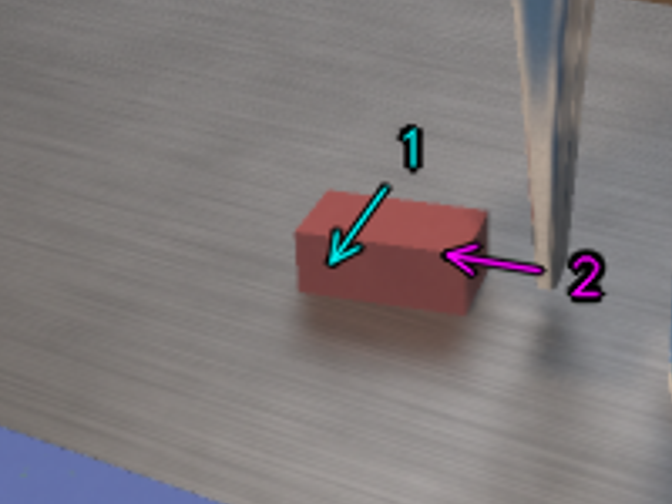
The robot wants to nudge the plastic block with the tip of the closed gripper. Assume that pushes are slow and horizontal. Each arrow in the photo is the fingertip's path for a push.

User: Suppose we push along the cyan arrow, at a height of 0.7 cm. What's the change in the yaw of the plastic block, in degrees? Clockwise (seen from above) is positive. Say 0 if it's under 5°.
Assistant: -50
